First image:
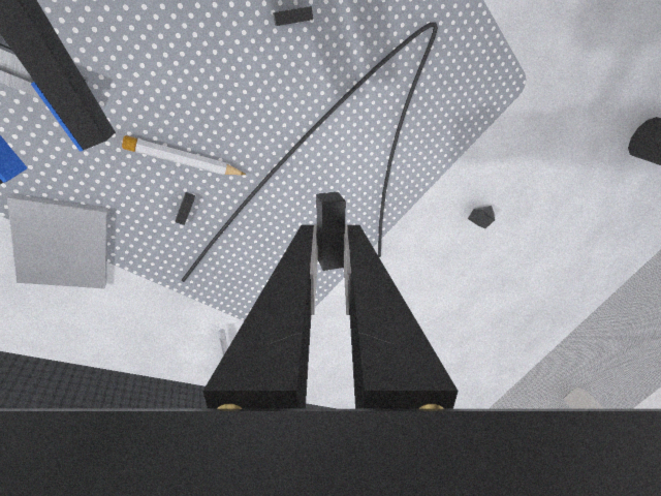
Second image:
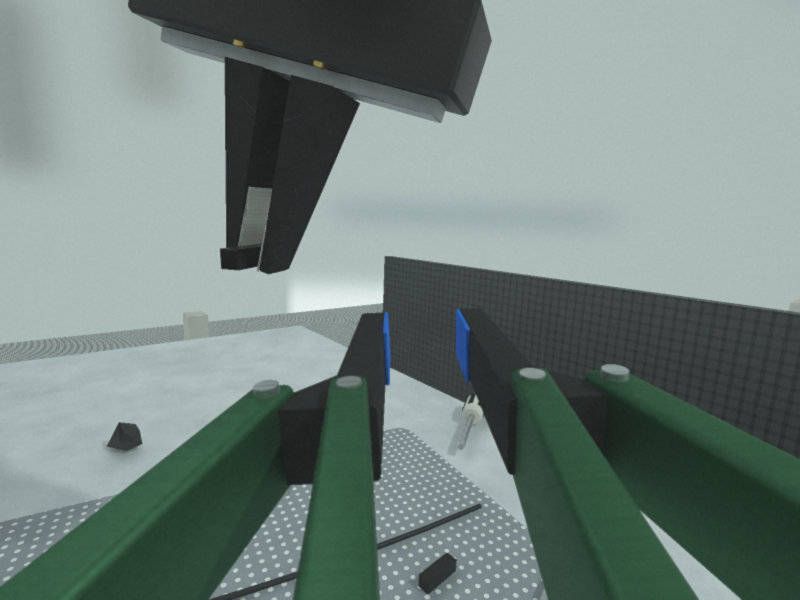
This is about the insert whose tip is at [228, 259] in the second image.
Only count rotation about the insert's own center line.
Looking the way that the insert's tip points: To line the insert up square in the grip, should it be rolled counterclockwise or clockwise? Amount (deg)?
Counterclockwise, 16 degrees
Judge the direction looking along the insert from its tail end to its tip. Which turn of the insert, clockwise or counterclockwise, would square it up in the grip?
Counterclockwise
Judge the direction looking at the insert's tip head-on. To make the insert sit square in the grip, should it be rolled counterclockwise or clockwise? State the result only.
Clockwise
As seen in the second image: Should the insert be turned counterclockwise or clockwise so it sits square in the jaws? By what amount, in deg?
Clockwise, 16 degrees
